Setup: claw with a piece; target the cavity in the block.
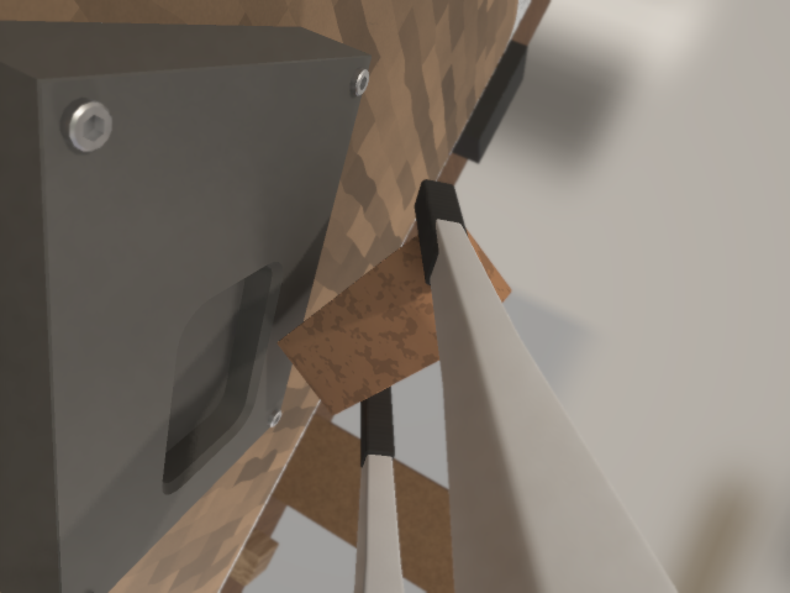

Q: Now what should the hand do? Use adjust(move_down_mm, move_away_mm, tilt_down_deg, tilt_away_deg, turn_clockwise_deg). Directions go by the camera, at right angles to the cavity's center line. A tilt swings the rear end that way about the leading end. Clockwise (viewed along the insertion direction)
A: adjust(39.1, -5.5, -24, -18, 7)

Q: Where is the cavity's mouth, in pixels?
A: (224, 380)

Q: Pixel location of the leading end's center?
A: (360, 279)

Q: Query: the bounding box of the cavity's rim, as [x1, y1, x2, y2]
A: [165, 261, 282, 497]

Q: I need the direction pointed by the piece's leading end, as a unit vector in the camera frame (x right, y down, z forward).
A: [-0.60, -0.80, -0.04]

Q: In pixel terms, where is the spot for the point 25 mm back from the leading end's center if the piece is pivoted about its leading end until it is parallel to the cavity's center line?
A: (445, 321)

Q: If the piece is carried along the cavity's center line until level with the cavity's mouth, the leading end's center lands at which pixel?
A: (306, 252)
